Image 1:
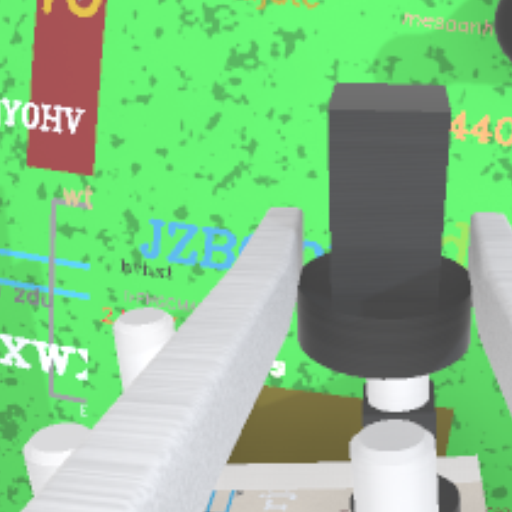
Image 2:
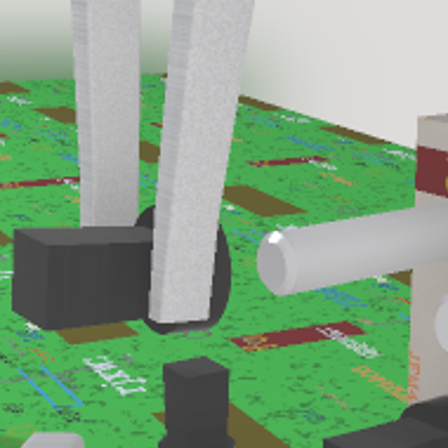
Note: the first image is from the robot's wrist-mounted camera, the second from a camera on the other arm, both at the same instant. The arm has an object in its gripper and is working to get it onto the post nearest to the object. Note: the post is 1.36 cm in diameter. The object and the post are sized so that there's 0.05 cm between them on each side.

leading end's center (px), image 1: (383, 337)
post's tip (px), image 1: (391, 435)
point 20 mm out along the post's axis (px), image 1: (384, 319)
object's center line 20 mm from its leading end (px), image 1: (386, 210)
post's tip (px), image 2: (271, 265)
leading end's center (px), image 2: (199, 267)
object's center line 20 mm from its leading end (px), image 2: (108, 273)
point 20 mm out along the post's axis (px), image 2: (191, 280)
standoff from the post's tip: 18 mm
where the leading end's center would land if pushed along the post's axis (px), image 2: (271, 253)
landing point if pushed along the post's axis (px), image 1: (390, 443)
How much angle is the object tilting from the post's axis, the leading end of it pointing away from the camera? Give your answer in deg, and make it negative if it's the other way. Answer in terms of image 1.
5
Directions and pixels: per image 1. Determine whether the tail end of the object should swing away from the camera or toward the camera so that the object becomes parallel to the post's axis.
away
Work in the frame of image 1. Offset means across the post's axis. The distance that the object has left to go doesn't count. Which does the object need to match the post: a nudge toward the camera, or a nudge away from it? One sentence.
It needs a nudge away from the camera.
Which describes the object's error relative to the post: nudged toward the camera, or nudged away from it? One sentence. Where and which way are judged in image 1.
It's nudged toward the camera.
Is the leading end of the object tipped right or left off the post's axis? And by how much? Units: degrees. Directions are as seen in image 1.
5° left
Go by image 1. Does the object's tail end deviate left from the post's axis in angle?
no
